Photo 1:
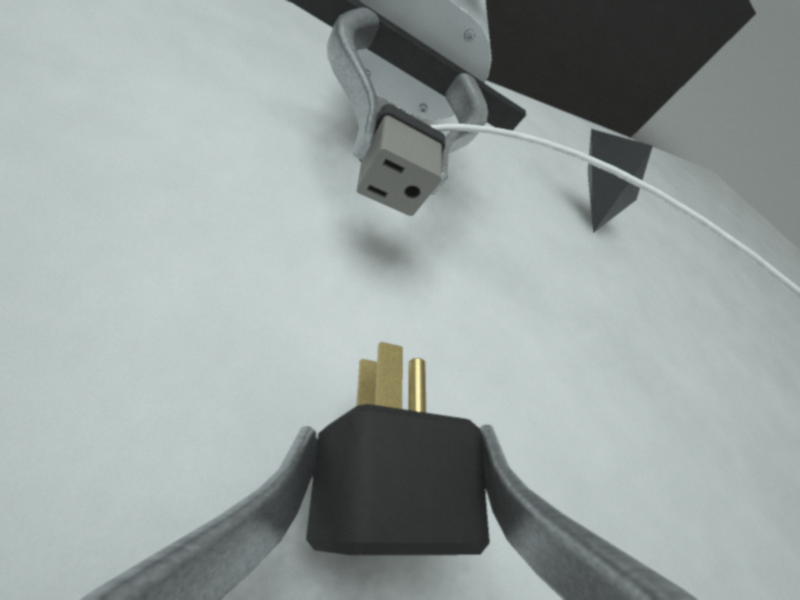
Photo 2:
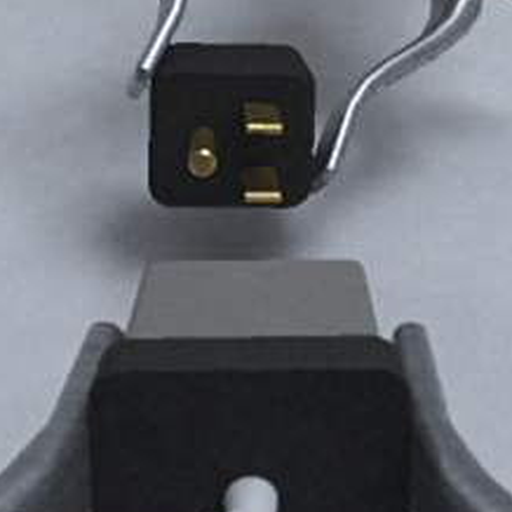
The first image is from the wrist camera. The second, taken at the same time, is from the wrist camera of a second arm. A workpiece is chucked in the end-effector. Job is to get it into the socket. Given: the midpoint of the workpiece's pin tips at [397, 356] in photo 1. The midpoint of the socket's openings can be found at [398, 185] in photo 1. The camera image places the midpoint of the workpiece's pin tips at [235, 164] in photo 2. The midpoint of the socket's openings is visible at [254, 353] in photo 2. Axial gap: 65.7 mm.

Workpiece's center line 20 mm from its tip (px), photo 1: [396, 433]
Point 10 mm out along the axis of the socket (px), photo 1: [396, 204]
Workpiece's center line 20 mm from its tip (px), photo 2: [232, 135]
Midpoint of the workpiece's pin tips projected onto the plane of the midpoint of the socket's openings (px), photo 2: [214, 358]
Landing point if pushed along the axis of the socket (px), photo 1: [408, 191]

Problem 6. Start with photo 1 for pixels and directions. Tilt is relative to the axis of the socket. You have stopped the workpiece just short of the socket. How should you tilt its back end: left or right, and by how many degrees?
Left, 2°

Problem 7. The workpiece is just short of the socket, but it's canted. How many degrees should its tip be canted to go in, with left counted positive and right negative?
-2°

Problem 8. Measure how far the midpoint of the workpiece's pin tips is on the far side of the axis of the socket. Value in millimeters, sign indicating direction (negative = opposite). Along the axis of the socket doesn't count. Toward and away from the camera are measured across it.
2.4

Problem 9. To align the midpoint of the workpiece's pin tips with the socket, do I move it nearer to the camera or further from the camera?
Nearer

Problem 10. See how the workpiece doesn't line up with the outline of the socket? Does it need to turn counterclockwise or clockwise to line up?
clockwise

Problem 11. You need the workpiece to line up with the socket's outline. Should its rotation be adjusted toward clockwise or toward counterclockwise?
It should be adjusted toward clockwise.

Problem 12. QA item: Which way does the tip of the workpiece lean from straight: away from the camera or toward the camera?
The tip leans 4° toward the camera.

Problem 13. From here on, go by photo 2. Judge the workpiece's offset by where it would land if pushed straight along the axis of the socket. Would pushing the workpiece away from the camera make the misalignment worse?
Yes

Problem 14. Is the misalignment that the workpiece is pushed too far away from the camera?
Yes

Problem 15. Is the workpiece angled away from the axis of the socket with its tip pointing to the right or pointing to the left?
Right

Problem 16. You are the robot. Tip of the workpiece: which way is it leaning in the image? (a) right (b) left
a
